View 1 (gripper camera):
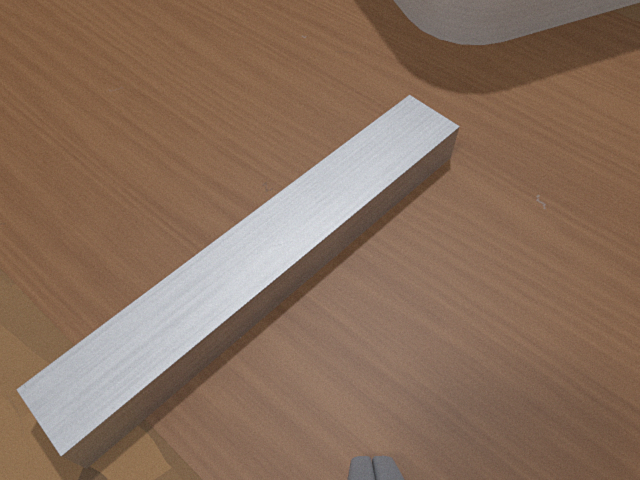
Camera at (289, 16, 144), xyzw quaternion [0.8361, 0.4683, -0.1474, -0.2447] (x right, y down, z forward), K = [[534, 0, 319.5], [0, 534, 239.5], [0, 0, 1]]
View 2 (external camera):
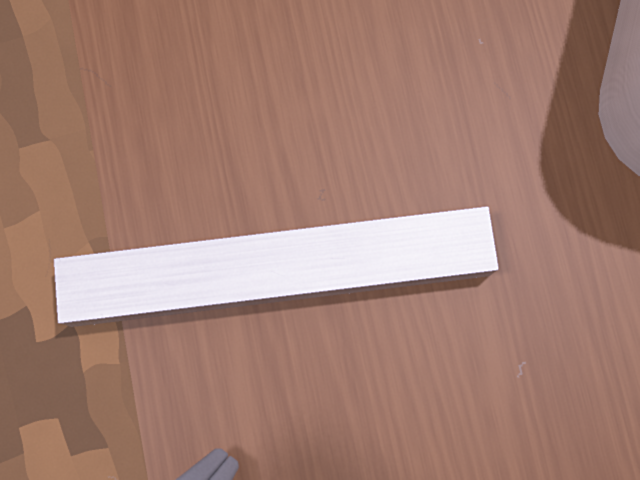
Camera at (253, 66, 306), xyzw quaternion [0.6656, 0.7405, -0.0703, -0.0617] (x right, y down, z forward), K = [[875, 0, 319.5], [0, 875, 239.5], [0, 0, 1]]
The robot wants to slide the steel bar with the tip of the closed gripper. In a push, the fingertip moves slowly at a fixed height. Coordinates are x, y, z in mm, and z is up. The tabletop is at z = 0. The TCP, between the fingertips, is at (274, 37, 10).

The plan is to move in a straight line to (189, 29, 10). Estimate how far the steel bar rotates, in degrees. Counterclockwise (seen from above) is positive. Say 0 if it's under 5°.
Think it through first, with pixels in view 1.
The push goes from (371, 466) to (194, 228).
In view 1, it goes mostly up.
The center of mass is at (273, 252).
The push's line passes left of the center of mass.
Pushing up, left of the center of mass, turns it clockwise.
Answer: -27
